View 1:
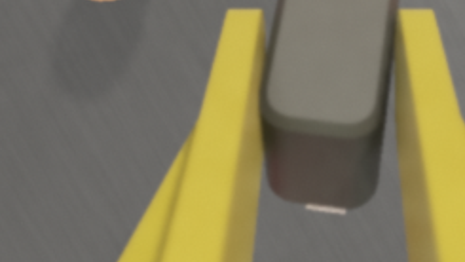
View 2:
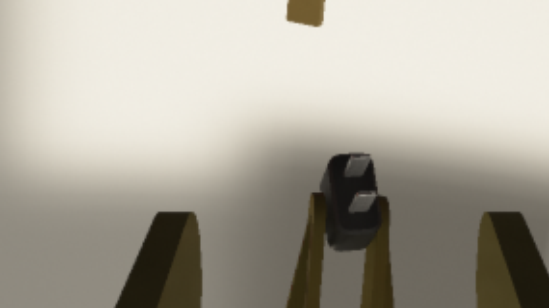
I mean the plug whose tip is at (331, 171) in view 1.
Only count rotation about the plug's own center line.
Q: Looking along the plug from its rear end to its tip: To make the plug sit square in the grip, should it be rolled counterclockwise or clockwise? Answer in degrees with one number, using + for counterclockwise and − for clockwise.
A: 8
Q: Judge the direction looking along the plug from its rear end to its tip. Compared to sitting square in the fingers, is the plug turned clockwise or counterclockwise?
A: Clockwise
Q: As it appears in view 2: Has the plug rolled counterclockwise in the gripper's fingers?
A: Yes
